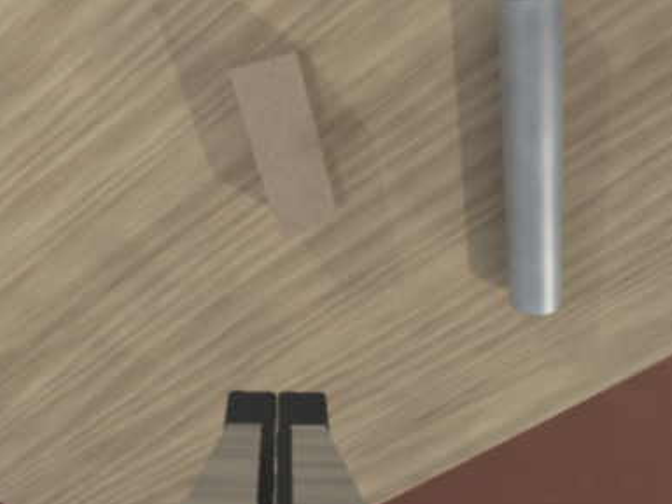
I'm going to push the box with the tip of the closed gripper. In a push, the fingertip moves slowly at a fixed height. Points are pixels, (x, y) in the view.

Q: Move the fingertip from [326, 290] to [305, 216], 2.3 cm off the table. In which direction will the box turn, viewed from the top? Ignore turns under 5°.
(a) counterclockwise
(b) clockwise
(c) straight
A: c
